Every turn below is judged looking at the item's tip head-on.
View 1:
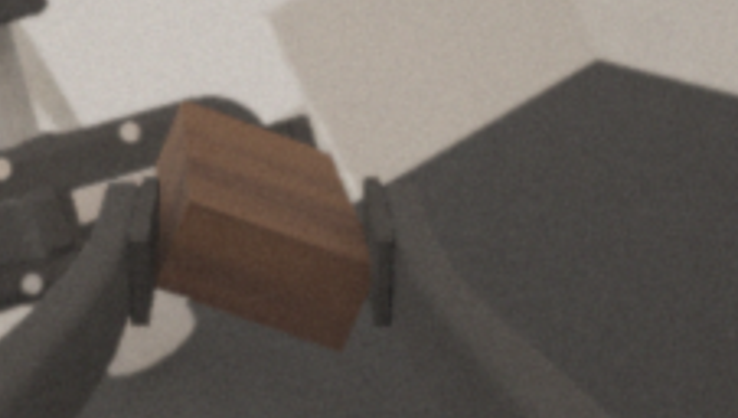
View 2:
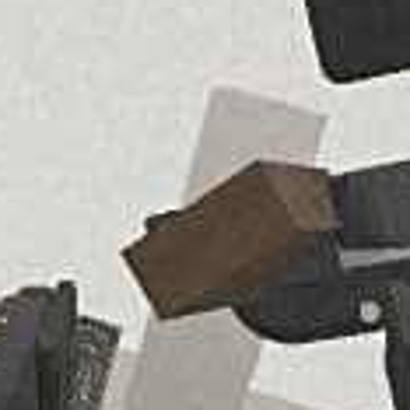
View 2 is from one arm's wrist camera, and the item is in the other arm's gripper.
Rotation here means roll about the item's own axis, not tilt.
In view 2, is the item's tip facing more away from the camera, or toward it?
Toward
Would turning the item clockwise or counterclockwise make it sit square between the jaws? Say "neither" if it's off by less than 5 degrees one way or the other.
Clockwise
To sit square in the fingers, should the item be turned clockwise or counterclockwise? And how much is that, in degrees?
Clockwise, 22 degrees
